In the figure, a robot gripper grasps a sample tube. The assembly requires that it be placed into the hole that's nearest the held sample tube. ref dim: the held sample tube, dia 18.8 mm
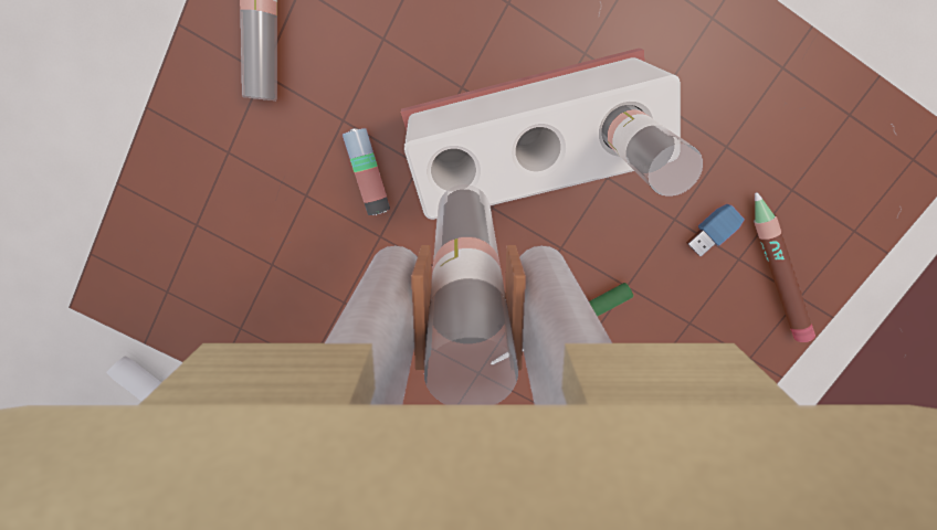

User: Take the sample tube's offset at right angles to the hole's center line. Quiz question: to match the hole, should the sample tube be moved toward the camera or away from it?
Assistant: Away from it
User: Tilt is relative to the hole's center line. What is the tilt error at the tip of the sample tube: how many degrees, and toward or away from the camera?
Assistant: 4° away from the camera
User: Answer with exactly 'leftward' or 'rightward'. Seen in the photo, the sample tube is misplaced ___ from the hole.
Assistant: rightward
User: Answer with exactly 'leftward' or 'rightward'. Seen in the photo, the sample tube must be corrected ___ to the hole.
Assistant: leftward
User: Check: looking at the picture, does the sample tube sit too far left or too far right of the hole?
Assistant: Too far right
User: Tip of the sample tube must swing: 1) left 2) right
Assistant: 1
